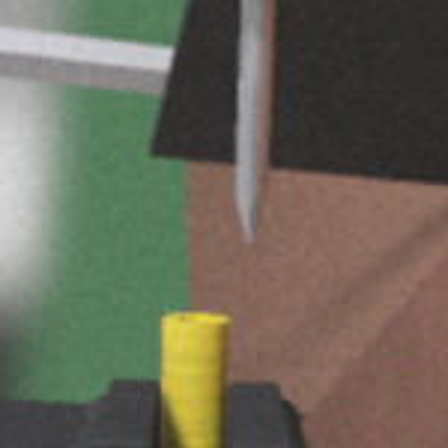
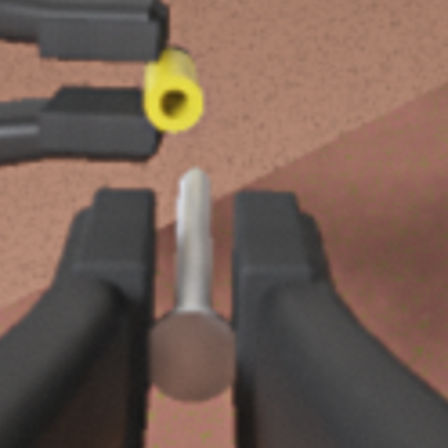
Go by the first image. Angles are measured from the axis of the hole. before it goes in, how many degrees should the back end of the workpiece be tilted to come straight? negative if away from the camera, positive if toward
-4°

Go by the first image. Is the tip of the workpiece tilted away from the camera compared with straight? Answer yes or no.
yes

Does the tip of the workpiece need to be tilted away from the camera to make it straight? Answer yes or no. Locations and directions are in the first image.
no

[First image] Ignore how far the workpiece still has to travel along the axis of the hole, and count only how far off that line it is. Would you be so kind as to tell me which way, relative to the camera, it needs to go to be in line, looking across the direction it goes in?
Toward the camera

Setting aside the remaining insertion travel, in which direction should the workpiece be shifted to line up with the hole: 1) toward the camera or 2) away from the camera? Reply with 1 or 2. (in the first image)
1

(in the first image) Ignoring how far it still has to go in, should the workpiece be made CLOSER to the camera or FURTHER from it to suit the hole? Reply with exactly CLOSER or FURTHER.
CLOSER

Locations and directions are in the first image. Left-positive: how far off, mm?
-7.0 mm

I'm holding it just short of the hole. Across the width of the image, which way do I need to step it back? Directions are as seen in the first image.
To the left.
